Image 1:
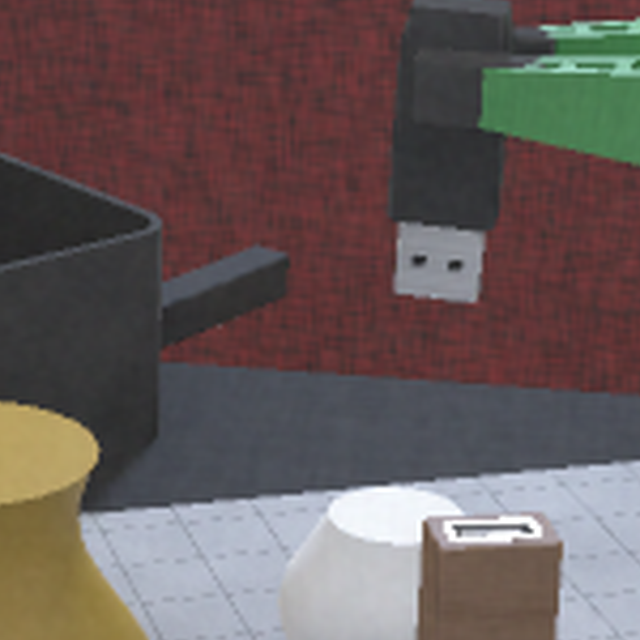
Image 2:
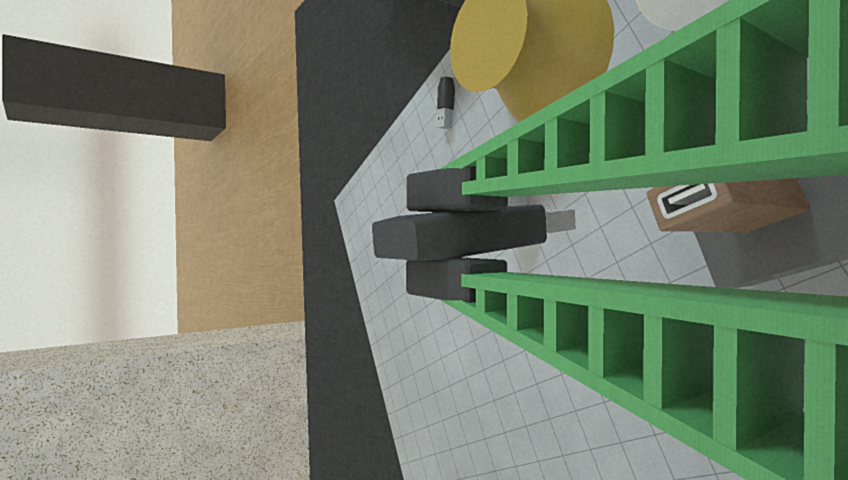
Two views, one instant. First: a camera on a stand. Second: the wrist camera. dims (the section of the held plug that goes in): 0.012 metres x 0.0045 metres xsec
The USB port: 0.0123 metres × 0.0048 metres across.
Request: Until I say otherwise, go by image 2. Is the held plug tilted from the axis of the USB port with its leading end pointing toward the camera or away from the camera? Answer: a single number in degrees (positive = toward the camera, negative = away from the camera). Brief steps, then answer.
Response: If it were straight, the held plug would be seen about 39° from end-on
It's seen about 37° from end-on
Its rear end leans 39 - 37 = 2° toward the camera, so its leading end points away from the camera
Answer: -2

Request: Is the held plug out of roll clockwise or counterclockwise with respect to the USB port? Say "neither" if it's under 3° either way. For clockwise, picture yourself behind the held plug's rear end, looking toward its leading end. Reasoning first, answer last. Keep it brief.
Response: Across its leading end, its midline runs from [552, 209] to [553, 229]
Matched to the USB port, that would run from [549, 210] to [556, 229]
So it's rolled about 21° clockwise
Answer: clockwise

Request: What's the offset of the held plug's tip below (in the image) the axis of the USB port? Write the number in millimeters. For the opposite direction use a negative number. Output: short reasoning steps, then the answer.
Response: Leading end at [553, 219], USB port at [685, 196]
Gap along the axis ≈ 39.9 mm
Pushed straight in, it lands at [649, 222]
Its miss has a component of 27.9 px down in the image
Scale that way ≈ 3.8 px/mm
Offset = 27.9 / 3.8 = 7.3 mm
Answer: 7.3

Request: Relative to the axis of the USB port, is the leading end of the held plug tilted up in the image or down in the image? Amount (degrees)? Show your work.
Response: Leading end at [553, 219]
30 mm back along its center line: [454, 232]
If it were straight, that would be at [450, 216]
The difference has a component of 15.0 px down in the image
At about 5.26 px/mm, that's 15.0 / 5.26 = 2.9 mm
Its rear end leans asin(2.9 / 30) = 6° that way, so its leading end points up in the image
Answer: up, 6°

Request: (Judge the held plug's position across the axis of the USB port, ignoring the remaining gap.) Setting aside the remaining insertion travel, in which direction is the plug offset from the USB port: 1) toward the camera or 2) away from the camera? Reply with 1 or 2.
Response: 2

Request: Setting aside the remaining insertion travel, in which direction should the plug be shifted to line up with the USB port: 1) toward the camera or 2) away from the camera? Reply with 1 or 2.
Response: 1
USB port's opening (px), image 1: [492, 529]
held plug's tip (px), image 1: [436, 292]
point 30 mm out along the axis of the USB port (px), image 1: [505, 346]
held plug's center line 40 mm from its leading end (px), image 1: [458, 32]
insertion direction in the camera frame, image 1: [-0.01, 0.92, 0.39]
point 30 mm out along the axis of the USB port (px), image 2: [618, 190]
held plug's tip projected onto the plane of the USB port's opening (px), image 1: [422, 540]

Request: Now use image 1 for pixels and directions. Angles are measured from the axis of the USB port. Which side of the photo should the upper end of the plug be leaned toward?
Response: The left.

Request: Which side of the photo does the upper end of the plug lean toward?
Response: The right.
